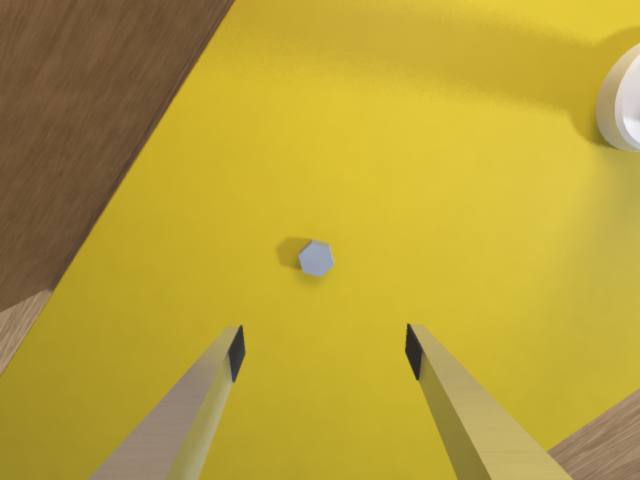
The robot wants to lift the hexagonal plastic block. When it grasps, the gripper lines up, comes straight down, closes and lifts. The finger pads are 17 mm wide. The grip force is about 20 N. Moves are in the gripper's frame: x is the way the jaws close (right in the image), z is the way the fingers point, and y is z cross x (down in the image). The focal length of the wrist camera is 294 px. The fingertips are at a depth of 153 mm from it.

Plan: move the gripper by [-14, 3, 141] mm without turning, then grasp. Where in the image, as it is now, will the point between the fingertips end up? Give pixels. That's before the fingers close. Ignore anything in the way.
[309, 252]

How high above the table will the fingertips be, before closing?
4 mm

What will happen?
It's held firmly, and lifts cleanly.

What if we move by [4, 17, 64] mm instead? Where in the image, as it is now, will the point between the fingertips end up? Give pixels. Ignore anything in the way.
[329, 304]

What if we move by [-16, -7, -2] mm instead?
[292, 329]

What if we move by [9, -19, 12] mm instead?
[340, 294]

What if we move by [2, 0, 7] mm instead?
[327, 330]

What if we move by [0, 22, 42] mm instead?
[324, 327]

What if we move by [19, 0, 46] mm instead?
[352, 295]

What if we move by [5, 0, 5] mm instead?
[334, 332]
